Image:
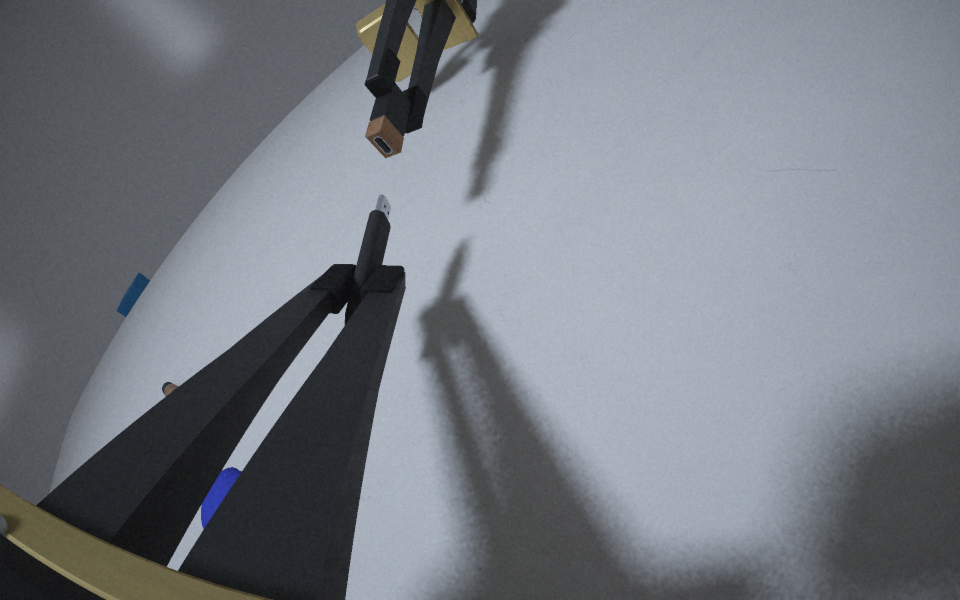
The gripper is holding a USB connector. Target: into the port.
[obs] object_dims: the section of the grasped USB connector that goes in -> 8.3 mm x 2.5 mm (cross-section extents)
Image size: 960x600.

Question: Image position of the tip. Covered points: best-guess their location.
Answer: [385, 201]
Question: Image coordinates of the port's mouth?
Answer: [383, 145]
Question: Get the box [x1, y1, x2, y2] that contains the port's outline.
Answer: [374, 137, 391, 152]
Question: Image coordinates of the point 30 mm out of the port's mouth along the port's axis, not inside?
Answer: [368, 212]
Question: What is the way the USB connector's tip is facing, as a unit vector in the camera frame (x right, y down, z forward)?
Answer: [0.10, -0.91, 0.39]
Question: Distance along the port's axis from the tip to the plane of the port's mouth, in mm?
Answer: 21.3 mm
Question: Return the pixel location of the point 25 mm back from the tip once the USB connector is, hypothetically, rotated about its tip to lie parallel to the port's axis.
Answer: [374, 266]
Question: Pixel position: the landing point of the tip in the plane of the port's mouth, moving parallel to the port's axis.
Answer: [393, 155]
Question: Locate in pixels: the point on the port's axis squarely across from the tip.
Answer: [372, 191]
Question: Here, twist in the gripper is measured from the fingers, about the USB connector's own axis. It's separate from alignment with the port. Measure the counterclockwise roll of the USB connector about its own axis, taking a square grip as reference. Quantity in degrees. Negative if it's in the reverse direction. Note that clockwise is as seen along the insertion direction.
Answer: 7
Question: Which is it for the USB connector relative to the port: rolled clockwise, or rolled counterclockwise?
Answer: Clockwise
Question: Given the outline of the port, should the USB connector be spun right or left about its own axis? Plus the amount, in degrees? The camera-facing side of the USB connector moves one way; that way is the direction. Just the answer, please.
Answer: Left, 19°
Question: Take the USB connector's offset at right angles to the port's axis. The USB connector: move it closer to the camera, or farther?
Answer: Closer
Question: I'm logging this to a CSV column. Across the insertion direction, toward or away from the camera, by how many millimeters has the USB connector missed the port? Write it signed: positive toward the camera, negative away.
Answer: -4.2
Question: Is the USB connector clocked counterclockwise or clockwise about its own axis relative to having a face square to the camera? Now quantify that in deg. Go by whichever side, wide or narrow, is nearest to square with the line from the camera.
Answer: Counterclockwise, 25°
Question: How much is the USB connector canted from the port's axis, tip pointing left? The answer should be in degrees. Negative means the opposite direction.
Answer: -3
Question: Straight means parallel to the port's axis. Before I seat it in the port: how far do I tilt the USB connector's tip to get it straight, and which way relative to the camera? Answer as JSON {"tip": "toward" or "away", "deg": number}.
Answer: {"tip": "away", "deg": 4}
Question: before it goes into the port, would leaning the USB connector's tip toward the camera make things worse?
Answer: yes
